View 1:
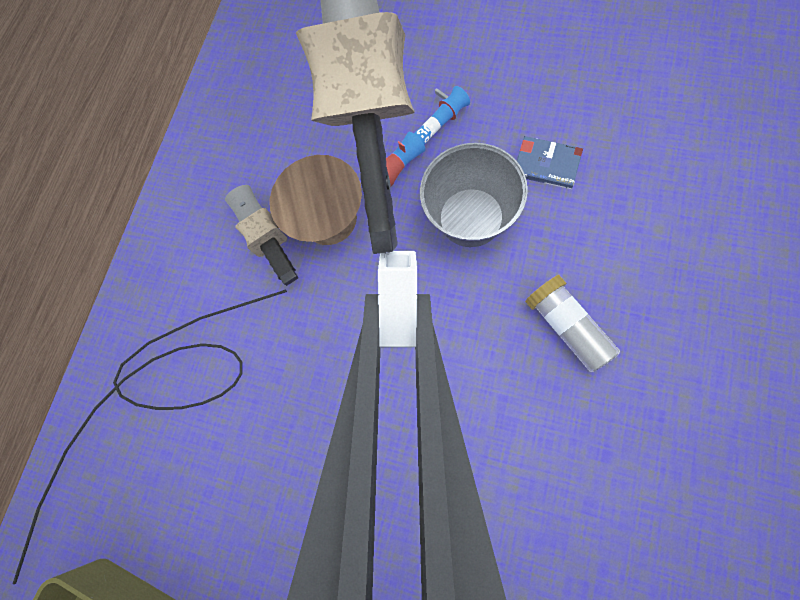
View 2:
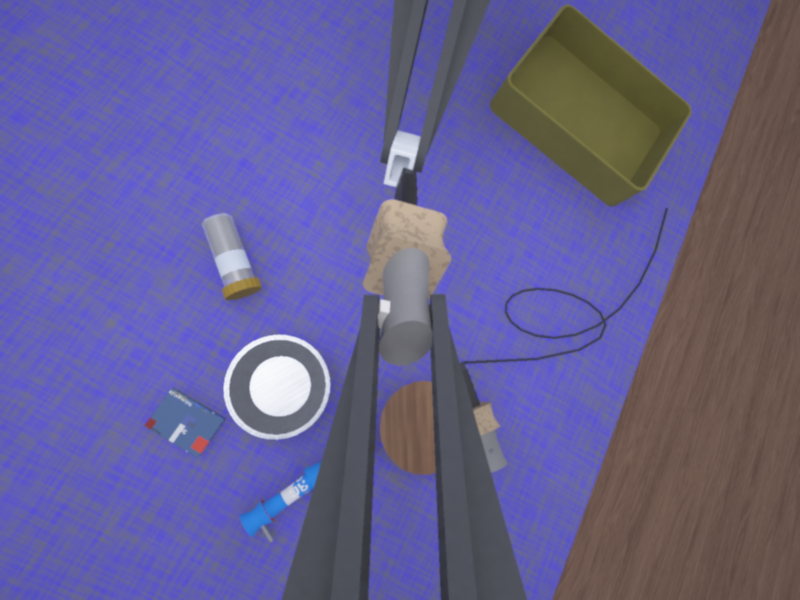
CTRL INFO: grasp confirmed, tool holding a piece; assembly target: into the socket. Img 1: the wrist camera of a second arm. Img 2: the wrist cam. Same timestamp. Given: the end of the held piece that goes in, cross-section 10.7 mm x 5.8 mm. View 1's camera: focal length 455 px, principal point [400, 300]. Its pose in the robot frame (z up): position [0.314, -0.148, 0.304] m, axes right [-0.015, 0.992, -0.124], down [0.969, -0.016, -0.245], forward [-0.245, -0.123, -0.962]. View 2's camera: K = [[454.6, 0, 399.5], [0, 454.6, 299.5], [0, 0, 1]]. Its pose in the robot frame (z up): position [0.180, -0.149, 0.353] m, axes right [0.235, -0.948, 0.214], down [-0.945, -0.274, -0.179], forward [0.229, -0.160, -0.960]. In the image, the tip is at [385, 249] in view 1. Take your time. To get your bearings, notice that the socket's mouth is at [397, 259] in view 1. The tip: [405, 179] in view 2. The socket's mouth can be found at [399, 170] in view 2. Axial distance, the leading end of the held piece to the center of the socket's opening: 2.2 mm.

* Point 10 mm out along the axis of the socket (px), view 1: [397, 224]
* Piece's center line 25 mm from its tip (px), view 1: [372, 156]
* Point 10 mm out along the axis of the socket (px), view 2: [396, 179]
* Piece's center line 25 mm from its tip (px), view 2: [405, 217]
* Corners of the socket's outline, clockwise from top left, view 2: [394, 155], [410, 158], [403, 184], [389, 181]
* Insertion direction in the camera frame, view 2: [0.11, -0.60, 0.79]
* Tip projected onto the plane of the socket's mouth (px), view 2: [406, 177]
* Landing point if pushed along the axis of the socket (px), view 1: [385, 256]
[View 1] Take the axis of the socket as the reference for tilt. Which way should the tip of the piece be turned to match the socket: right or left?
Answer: Left
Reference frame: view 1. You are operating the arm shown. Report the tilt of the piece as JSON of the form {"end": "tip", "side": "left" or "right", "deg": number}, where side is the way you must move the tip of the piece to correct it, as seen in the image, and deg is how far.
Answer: {"end": "tip", "side": "left", "deg": 7.6}
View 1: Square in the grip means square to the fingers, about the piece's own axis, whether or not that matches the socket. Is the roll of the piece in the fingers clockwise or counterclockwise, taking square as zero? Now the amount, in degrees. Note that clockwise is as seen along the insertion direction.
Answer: 18.8° clockwise
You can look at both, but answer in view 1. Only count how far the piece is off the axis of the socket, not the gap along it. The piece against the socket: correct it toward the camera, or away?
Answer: toward the camera
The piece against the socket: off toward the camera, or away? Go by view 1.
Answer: away
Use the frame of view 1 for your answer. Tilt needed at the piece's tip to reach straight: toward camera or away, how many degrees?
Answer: Away, 8.7°
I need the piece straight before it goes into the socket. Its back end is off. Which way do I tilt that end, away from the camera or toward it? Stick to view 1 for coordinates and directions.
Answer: Toward the camera.
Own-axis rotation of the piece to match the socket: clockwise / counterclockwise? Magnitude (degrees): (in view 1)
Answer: 6.4° counterclockwise
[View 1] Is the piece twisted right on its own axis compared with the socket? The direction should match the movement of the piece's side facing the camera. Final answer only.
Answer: No
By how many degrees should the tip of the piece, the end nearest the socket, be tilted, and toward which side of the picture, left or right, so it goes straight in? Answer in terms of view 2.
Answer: 8.1° to the right
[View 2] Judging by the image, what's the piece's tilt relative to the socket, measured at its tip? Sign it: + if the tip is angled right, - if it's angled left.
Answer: -8.1°
